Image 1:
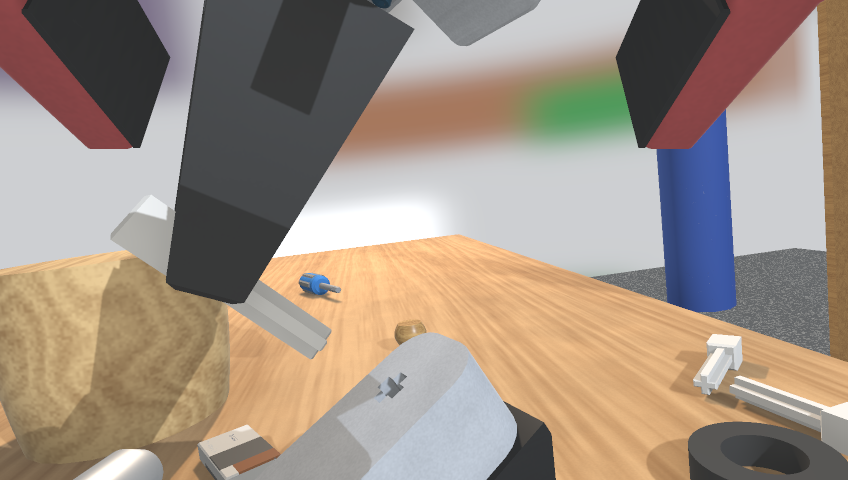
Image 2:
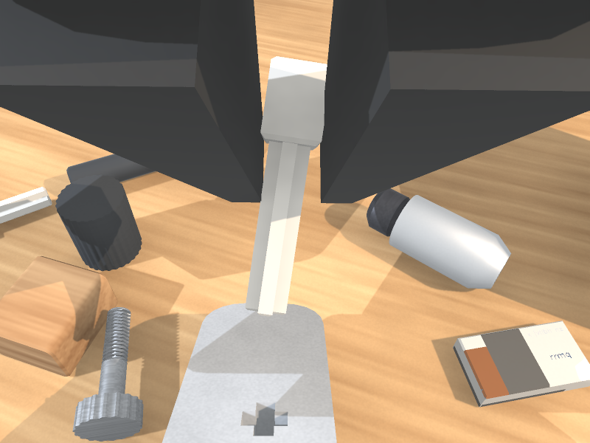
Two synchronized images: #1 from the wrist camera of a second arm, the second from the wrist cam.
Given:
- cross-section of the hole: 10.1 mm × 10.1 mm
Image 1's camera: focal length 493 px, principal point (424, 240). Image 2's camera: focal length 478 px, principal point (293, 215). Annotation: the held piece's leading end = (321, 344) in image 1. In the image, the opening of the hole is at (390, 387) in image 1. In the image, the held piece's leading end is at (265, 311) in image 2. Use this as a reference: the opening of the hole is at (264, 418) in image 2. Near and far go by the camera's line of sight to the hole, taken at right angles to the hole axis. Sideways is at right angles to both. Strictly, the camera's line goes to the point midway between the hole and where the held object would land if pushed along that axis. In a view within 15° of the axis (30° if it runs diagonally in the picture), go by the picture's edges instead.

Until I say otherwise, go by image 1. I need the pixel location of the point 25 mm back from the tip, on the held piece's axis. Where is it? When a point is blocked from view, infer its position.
(238, 288)
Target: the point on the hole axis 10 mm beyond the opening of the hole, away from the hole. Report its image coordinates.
(370, 360)
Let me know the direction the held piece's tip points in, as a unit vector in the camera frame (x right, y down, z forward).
[0.76, 0.60, 0.26]
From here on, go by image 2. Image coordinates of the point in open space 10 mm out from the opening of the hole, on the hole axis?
(264, 380)
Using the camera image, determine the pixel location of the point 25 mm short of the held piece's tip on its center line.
(282, 197)
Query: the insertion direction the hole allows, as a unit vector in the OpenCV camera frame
[-0.01, 0.95, 0.32]
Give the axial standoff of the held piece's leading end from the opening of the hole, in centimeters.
2.2 cm
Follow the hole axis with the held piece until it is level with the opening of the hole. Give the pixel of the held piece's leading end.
(266, 396)
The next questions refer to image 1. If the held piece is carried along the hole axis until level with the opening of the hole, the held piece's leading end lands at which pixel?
(370, 406)
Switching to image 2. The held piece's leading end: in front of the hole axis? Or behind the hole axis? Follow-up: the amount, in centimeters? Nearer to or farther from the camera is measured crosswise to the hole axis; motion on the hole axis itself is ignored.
behind, 0.7 cm
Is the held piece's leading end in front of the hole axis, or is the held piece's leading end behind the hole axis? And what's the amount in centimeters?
behind, 0.7 cm
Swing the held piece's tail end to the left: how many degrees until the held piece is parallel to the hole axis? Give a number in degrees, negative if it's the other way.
8.8
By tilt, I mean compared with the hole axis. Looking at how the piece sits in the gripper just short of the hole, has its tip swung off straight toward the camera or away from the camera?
Its tip has swung 15.4° toward the camera.
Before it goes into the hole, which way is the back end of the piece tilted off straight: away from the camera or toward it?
The back end is tilted 15.4° away from the camera.
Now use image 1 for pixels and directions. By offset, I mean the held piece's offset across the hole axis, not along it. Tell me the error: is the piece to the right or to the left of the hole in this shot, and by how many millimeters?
To the left, 7 millimeters
